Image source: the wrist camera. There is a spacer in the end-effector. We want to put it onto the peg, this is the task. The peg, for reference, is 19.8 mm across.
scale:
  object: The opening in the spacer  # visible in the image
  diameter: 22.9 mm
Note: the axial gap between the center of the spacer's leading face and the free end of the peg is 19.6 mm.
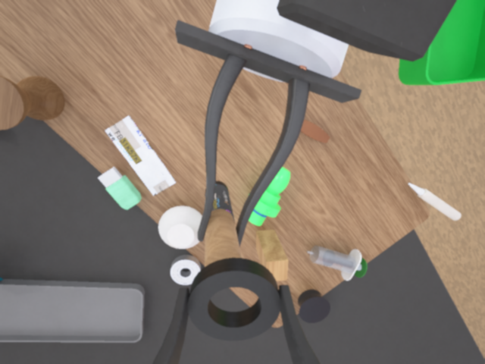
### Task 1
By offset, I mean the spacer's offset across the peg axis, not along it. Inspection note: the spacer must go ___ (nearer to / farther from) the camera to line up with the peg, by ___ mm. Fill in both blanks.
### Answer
Nearer to, 1.4 mm

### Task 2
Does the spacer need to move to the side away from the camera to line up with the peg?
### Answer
No

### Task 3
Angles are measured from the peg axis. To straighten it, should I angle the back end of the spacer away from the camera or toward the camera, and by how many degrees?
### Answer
Toward the camera, 6 degrees

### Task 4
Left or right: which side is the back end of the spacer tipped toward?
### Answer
Left

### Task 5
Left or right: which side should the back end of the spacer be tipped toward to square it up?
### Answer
Right

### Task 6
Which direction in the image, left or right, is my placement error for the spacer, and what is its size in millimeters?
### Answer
Right, 3.5 mm

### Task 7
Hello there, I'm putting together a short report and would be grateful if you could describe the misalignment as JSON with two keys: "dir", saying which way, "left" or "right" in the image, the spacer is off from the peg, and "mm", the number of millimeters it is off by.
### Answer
{"dir": "right", "mm": 3.5}
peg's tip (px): [223, 266]
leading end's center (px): [234, 292]
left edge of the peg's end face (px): [204, 269]
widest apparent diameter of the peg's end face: 39 px
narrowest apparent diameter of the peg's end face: 33 px
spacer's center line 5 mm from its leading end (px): [234, 301]
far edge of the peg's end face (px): [225, 282]
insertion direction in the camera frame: [-0.12, -0.29, 0.95]
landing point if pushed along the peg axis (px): [230, 267]
